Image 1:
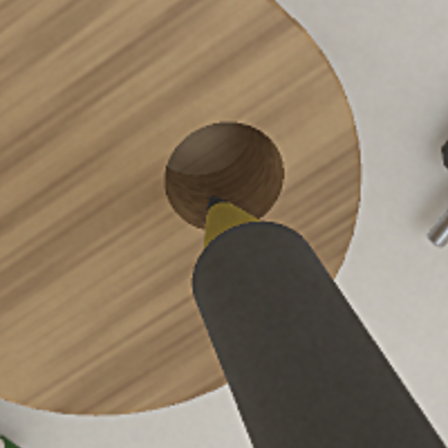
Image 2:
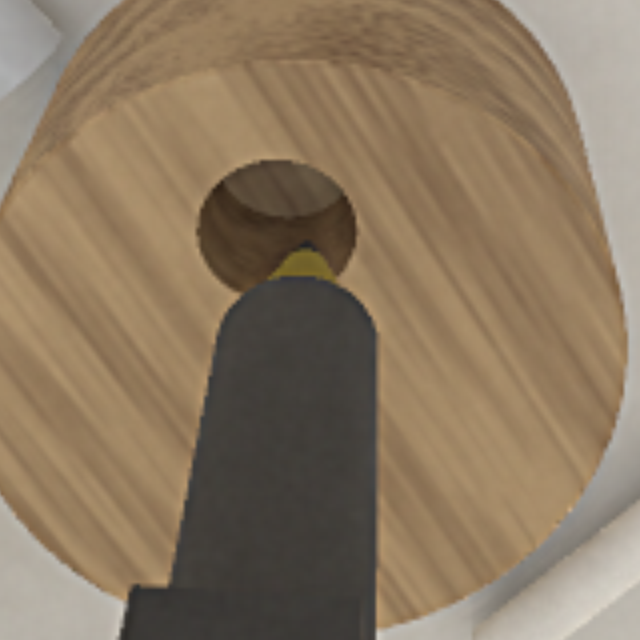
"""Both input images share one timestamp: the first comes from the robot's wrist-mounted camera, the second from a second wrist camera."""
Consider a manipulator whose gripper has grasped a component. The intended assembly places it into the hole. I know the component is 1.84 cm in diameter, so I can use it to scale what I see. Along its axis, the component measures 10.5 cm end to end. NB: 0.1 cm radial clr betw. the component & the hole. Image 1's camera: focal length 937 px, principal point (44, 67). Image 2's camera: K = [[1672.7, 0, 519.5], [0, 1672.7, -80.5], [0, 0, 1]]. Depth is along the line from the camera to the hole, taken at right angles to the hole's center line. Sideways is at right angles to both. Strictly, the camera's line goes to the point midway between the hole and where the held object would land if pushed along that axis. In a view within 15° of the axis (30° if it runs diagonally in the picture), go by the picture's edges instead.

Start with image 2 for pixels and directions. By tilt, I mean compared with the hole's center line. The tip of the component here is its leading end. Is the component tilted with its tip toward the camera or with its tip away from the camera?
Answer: It's tilted 2° with its tip away from the camera.
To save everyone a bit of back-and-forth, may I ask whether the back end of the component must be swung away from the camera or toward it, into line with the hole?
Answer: Away
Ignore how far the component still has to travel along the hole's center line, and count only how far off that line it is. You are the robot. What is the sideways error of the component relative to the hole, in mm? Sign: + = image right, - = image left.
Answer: +4 mm
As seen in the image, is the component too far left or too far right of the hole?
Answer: Too far right
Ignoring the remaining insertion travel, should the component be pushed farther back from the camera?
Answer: No.
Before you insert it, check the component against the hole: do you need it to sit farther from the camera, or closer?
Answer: Closer
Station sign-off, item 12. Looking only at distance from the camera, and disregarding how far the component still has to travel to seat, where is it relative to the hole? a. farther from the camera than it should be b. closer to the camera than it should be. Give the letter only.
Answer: a
